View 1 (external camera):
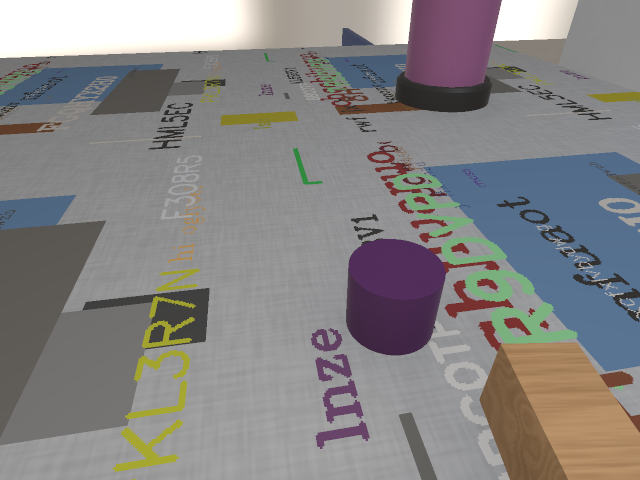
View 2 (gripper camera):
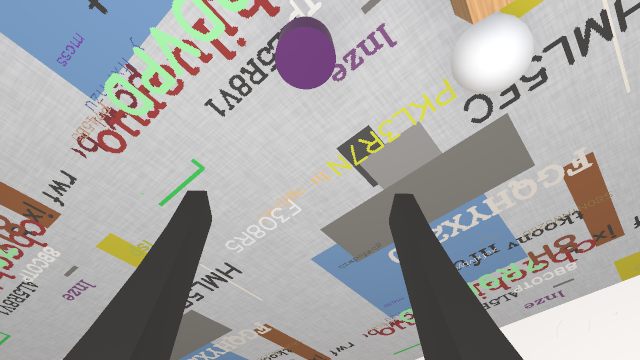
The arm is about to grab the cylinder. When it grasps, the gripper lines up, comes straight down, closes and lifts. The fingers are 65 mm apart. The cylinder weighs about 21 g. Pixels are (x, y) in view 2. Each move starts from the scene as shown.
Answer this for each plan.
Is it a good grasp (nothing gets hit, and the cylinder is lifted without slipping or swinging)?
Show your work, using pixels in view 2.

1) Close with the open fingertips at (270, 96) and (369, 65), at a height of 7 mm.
Way in: clear.
The fingers overlap it by 20 mm from their tips.
They only catch its edge, so the first finger pushes it aside.
Answer: No

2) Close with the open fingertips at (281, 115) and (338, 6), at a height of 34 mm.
Way in: clear.
Between the pads: nothing. They close 7 mm short of it.
Answer: No
